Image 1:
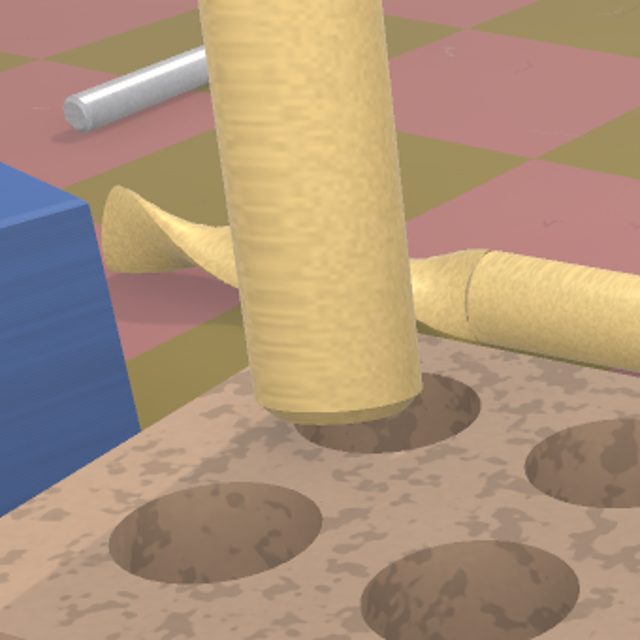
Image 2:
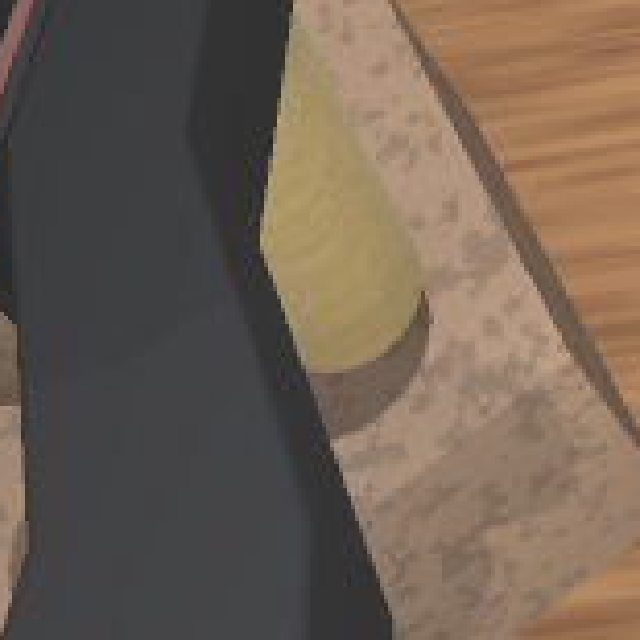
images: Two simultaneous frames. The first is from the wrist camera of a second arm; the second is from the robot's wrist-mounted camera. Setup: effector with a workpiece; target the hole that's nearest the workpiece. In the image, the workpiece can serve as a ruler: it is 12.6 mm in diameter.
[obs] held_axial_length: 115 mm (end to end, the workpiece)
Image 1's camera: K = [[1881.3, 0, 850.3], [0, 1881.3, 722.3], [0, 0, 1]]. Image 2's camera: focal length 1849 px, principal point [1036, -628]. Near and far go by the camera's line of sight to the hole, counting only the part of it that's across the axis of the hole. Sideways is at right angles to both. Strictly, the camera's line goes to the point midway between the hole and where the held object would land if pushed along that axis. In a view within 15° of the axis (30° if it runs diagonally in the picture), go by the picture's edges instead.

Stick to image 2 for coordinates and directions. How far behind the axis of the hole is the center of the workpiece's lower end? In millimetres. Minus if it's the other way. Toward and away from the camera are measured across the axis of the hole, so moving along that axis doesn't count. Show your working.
Image 2: leading end at [349, 298], hole at [346, 349]
Image 1: leading end at [341, 408], hole at [388, 410]
Let g be the gap along the axis, d the offset away from image 2's camera, and s the offset to the right in image 2
s ≈ 2.6 mm
In image 2 it looks 2.8 mm out along the axis: 0.58 g + 0.82 d - 0.01 s = 2.8
In image 1 it looks 0.5 mm out along the axis: 0.9 g - 0.39 d + 0.18 s = 0.5
Solving: g = 1.2 mm, d = 2.6 mm
So: 2.6

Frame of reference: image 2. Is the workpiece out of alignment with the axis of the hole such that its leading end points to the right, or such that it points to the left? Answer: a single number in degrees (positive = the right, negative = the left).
-3

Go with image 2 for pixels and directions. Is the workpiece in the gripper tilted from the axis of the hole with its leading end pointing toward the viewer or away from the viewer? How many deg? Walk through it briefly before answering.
Leading end at [349, 298]
20 mm back along its center line: [293, 205]
If it were straight, that would be at [251, 185]
The difference has a component of 39.1 px toward the viewer
At about 9.77 px/mm, that's 39.1 / 9.77 = 4.0 mm
Its tail end leans asin(4.0 / 20) = 12° that way, so its leading end points away from the viewer
So: away, 12°
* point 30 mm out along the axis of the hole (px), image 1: [331, 18]
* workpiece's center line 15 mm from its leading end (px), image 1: [316, 210]
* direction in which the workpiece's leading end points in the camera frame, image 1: [0.01, 0.92, 0.40]
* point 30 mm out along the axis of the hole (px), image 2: [189, 175]
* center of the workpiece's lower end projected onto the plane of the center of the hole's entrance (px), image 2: [355, 304]
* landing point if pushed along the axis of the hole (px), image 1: [343, 422]

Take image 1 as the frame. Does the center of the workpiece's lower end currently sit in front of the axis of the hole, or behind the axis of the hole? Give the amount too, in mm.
in front, 1.2 mm

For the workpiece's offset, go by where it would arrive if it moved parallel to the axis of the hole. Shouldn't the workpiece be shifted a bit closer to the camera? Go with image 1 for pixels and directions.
No
